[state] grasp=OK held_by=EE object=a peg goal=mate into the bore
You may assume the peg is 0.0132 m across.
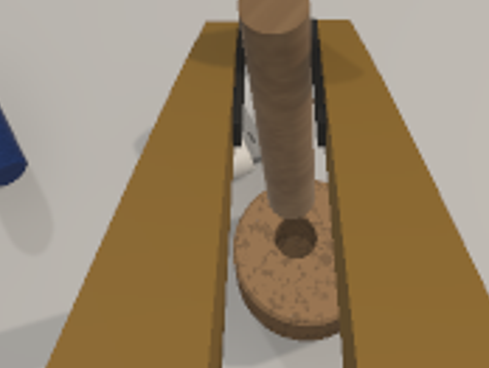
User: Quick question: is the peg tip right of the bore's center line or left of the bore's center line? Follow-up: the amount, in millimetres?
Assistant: 2 mm left
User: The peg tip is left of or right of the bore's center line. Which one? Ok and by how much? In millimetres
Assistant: 2 mm left
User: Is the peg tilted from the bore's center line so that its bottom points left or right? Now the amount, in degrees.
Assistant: 2 deg right
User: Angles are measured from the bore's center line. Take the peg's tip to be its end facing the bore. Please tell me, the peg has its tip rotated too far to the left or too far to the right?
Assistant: Too far to the right.
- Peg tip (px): [291, 196]
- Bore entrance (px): [295, 237]
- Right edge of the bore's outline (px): [317, 238]
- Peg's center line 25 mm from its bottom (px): [287, 157]
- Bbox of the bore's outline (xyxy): [274, 216, 317, 258]
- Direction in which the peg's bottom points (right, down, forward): [0.08, 0.60, 0.79]
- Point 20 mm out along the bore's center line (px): [296, 214]
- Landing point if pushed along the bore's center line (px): [290, 242]
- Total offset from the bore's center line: 2 mm
